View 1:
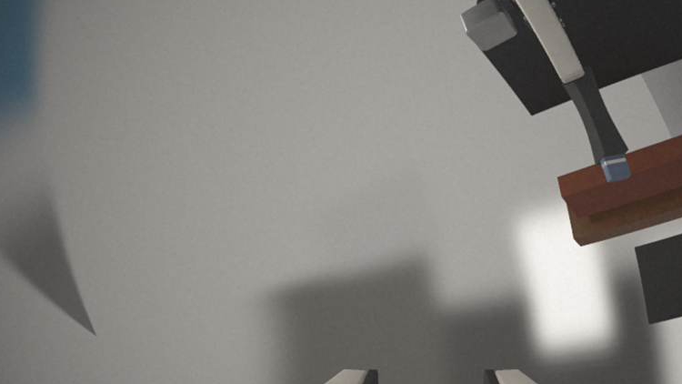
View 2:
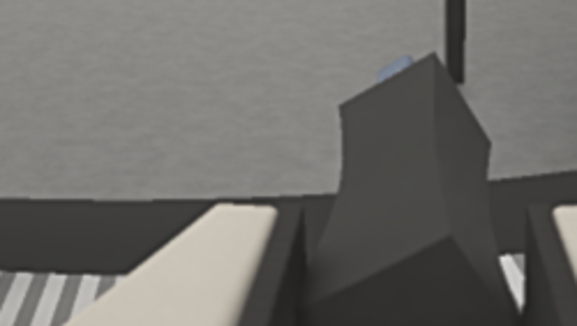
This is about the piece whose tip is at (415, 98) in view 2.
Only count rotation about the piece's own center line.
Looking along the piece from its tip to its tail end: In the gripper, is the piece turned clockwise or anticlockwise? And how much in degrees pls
clockwise, 31 deg
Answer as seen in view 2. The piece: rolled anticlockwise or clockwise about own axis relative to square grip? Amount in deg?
anticlockwise, 31 deg
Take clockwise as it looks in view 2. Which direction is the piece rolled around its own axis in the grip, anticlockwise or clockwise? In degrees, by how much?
anticlockwise, 31 deg
